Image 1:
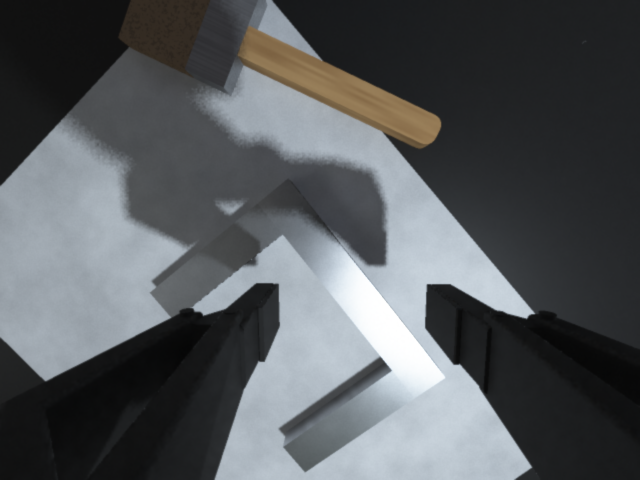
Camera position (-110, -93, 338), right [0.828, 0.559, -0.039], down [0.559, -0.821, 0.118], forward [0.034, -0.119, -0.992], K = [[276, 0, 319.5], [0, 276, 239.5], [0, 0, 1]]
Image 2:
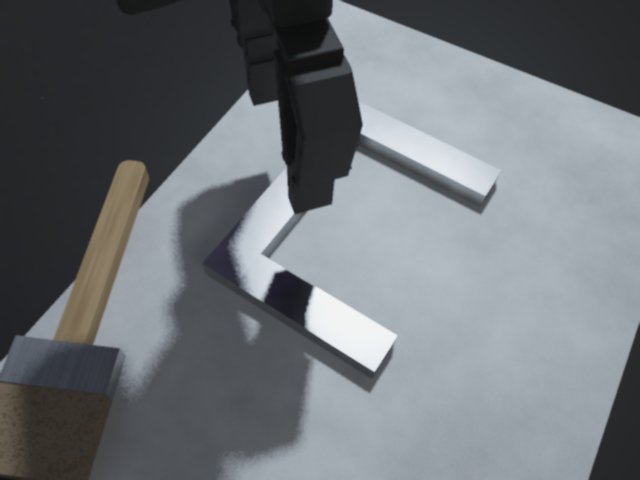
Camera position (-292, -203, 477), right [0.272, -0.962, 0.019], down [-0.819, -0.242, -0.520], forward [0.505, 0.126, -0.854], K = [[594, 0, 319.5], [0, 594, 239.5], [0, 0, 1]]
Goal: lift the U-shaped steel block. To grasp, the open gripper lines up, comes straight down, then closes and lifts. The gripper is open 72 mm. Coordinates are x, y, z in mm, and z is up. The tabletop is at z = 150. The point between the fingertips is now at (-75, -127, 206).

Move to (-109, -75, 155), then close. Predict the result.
A finger hits the U-shaped steel block on the way in.

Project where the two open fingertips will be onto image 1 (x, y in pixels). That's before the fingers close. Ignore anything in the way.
(293, 185) and (403, 184)

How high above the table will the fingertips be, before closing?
5 mm

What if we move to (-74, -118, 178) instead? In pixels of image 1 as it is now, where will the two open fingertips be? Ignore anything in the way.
(297, 277) and (419, 277)

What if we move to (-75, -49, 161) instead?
(359, 182) and (476, 181)
